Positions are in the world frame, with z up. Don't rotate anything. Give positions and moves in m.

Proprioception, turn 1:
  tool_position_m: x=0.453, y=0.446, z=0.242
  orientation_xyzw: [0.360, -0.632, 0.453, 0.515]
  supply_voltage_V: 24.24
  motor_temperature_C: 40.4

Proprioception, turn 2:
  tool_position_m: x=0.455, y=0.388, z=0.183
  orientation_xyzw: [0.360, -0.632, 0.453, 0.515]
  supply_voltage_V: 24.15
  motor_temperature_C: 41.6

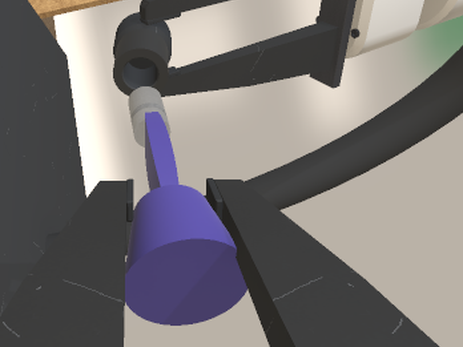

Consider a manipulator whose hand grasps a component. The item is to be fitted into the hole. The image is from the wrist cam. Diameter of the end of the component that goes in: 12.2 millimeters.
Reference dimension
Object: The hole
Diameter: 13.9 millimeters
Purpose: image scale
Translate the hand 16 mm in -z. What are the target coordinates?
x=0.455, y=0.388, z=0.167
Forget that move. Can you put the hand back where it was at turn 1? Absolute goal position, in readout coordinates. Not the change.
x=0.453, y=0.446, z=0.242
